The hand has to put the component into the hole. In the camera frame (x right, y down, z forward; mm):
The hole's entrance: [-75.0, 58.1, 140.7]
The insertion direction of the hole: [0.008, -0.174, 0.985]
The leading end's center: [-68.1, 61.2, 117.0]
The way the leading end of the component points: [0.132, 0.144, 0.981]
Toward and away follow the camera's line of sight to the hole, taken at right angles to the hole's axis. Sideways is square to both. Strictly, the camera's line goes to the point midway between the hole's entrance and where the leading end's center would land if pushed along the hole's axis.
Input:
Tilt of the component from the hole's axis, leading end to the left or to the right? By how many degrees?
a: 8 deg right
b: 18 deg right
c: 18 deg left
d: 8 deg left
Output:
b
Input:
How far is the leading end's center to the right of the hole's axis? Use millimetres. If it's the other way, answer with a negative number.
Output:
4.6
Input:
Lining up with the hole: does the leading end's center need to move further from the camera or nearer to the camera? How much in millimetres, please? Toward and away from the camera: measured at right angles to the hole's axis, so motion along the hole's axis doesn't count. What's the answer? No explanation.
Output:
Further, 5.5 mm
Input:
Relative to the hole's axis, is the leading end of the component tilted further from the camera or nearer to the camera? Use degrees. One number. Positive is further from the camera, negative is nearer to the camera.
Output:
9
